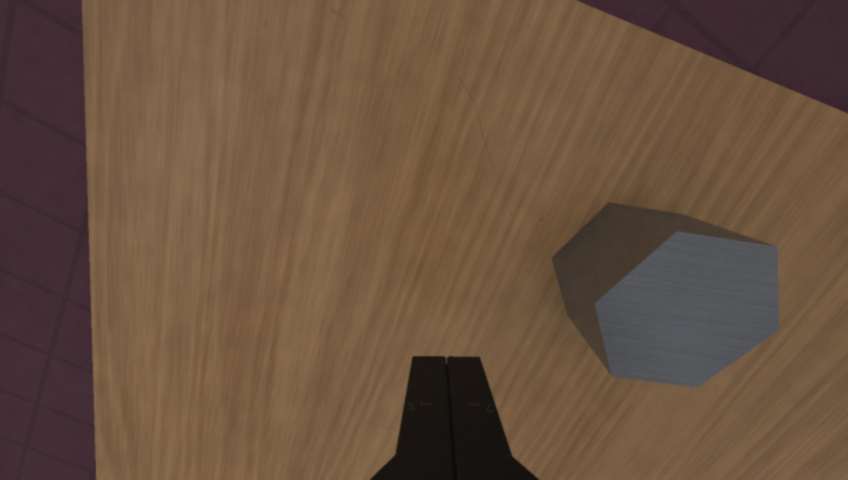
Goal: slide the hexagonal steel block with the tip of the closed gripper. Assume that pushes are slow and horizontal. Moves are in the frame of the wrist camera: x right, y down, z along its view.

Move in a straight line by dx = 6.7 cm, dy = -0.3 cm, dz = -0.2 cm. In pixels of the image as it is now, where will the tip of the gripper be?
[687, 368]

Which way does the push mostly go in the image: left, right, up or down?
right

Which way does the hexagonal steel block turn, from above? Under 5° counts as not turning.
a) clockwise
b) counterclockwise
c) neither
b

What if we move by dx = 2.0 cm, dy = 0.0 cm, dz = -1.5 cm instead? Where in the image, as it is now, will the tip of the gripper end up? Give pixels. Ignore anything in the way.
[535, 402]
